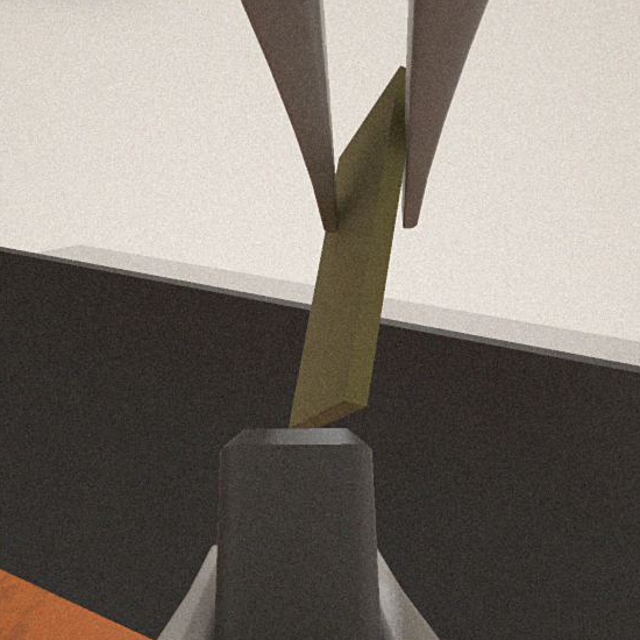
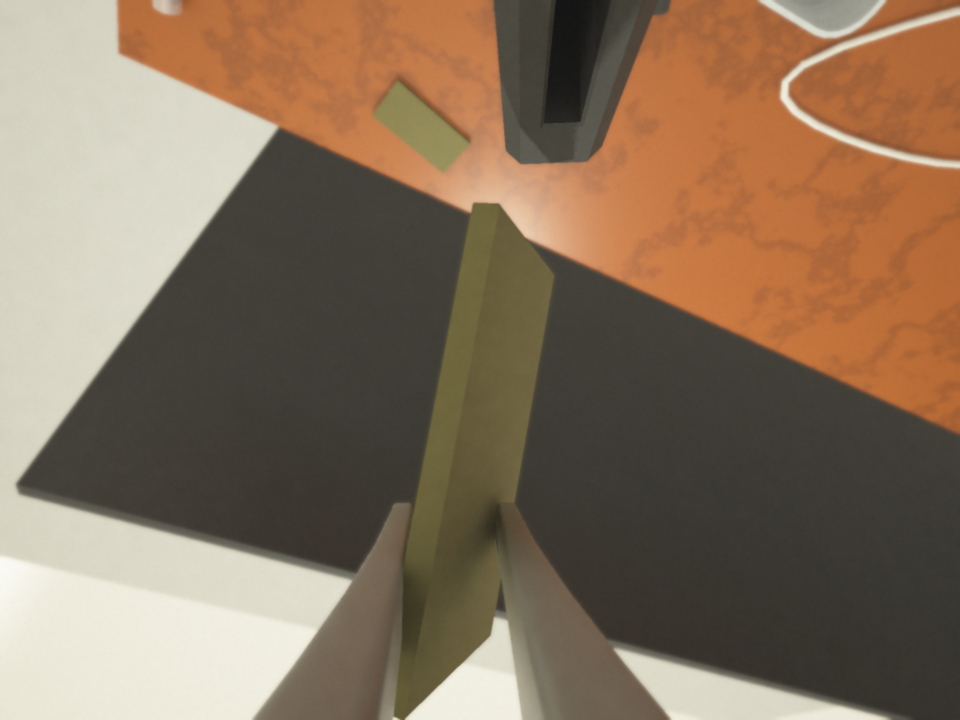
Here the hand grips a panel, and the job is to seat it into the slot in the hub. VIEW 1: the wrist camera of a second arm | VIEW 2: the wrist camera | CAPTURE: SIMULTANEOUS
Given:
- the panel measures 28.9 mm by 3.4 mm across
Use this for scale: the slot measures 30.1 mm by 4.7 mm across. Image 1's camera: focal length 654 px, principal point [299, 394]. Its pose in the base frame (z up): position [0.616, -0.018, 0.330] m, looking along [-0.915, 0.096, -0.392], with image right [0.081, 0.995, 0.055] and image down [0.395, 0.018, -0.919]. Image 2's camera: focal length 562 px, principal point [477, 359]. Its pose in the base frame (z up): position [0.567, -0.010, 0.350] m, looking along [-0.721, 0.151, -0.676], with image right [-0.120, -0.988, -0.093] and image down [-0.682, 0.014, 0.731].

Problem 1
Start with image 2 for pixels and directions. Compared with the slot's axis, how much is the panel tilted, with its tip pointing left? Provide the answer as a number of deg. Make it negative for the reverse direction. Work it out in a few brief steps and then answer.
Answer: Tip at [520, 243]
50 mm back along its center line: [454, 607]
If it were straight, that would be at [523, 599]
The difference has a component of 65.4 px left
At about 7.3 px/mm, that's 65.4 / 7.3 = 9.0 mm
Its tail end leans asin(9.0 / 50) = 10° that way, so its tip points right
Answer: -10

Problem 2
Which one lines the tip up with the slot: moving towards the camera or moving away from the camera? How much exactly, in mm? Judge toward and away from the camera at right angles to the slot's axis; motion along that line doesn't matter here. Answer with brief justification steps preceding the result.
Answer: Image 2: tip at [520, 243], slot at [572, 67]
Image 1: tip at [322, 419], slot at [290, 474]
Let g be the gap along the axis, d the offset away from image 2's camera, and s the offset to the right in image 2
s ≈ -6.3 mm
In image 2 it looks 21.4 mm out along the axis: 0.89 g + 0.45 d + 0.02 s = 21.4
In image 1 it looks 8.9 mm out along the axis: 0.97 g - 0.23 d + 0.01 s = 8.9
Solving: g = 14.0 mm, d = 20.1 mm
Answer: towards, 20.1 mm

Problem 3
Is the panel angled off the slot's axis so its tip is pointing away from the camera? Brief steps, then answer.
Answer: If it were straight, the panel would be seen about 79° from end-on
It's seen about 73° from end-on
Its tail end leans 79 - 73 = 6° towards the camera, so its tip points away from the camera
Answer: yes

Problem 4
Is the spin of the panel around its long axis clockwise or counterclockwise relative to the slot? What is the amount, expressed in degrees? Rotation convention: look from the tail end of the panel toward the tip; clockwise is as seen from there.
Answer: counterclockwise, 16 degrees

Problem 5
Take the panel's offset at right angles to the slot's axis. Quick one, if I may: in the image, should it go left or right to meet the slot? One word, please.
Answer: right

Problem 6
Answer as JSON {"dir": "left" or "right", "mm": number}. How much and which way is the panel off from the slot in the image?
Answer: {"dir": "left", "mm": 6.3}

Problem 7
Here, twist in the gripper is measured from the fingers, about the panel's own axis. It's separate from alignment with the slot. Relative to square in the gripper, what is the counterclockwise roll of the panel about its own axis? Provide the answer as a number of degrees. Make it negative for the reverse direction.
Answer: 24
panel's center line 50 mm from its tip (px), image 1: [368, 155]
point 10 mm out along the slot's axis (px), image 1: [290, 400]
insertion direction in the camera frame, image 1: [0.01, 0.94, -0.35]
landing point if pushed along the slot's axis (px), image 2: [519, 143]
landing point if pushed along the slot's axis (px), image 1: [324, 505]

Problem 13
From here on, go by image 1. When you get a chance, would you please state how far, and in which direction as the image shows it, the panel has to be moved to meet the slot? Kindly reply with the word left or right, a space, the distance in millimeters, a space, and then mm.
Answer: left 4.7 mm

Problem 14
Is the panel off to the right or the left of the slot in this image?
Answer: The right
